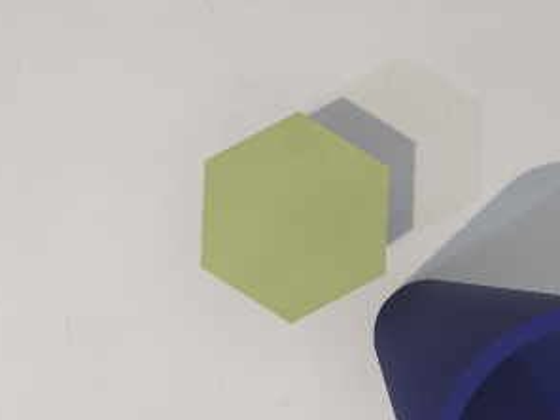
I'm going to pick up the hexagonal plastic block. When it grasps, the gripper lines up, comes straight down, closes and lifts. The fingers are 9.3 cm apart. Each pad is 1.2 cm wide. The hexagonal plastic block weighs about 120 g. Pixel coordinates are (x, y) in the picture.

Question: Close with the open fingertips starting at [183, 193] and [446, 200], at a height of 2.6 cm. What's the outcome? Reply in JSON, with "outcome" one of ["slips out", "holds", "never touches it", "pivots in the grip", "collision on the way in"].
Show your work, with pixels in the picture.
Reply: Way in: clear.
The fingers overlap it by 1.7 cm from their tips.
Width at the pads: 5.9 cm
Once gripped, the pads press on it head-on.
Weight: about 120 g
Center of mass: [294, 217], 0.7 cm horizontally from the middle of where it's gripped
The pads can hold that.
Answer: {"outcome": "holds"}
